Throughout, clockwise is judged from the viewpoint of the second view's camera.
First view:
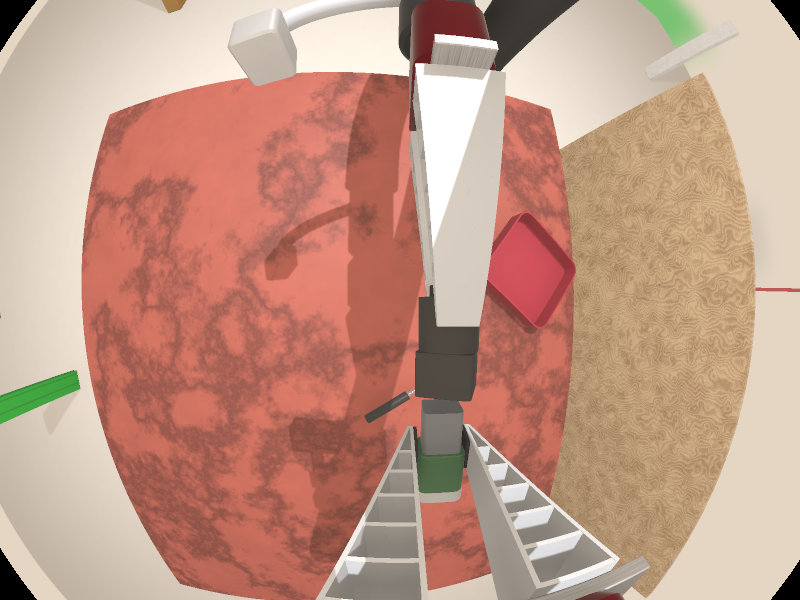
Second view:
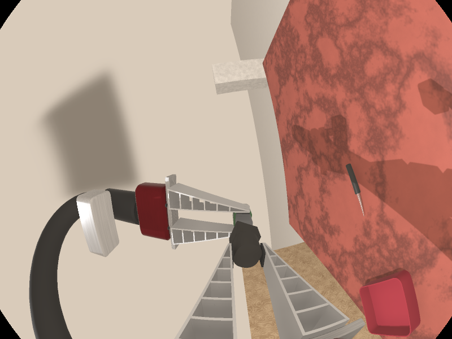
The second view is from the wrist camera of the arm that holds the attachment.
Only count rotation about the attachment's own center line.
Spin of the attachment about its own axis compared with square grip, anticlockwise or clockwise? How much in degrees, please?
clockwise, 19°
